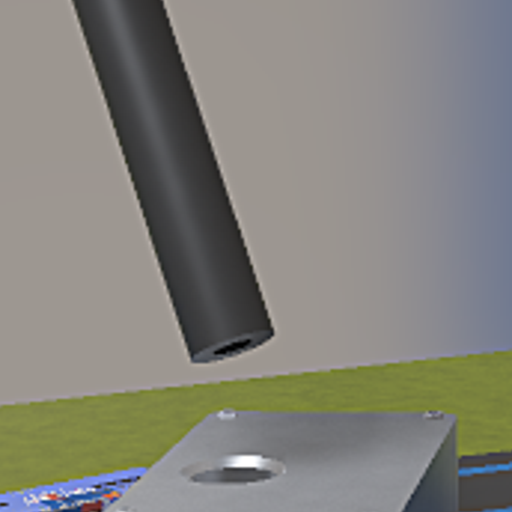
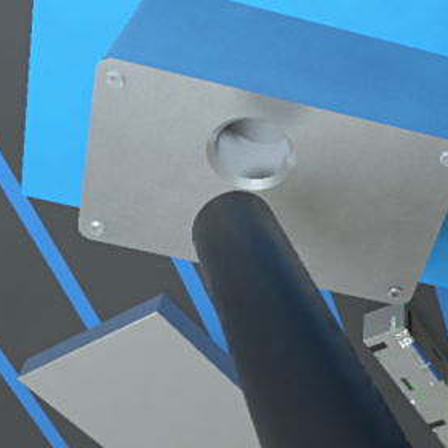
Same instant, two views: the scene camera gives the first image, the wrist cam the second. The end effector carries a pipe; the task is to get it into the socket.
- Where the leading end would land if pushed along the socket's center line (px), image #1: [238, 469]
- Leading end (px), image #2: [233, 229]
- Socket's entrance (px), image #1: [232, 470]
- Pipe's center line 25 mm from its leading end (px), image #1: [198, 244]
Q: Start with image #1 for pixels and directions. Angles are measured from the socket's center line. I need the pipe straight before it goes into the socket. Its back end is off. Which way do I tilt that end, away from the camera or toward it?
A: Toward the camera.
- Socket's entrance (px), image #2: [250, 154]
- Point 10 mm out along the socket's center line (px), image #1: [230, 427]
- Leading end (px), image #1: [232, 347]
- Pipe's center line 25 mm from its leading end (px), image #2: [256, 278]
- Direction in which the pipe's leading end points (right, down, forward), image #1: [0.30, 0.94, -0.15]
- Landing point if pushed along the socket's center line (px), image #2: [253, 158]
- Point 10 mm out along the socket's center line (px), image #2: [244, 177]
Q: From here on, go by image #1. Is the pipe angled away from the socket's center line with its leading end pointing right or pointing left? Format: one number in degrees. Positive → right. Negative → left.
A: 15
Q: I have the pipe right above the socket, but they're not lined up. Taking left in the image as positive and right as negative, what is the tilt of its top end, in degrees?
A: 15°
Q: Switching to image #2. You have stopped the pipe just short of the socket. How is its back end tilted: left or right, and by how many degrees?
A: Right, 17°
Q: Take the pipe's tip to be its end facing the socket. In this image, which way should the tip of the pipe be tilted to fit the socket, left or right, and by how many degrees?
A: Right, 17 degrees
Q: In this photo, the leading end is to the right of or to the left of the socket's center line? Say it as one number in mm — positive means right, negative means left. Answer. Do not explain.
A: 1.1
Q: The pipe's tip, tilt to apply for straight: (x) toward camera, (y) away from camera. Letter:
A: x
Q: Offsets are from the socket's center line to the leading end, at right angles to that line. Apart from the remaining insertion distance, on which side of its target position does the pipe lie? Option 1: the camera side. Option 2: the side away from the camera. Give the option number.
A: 2
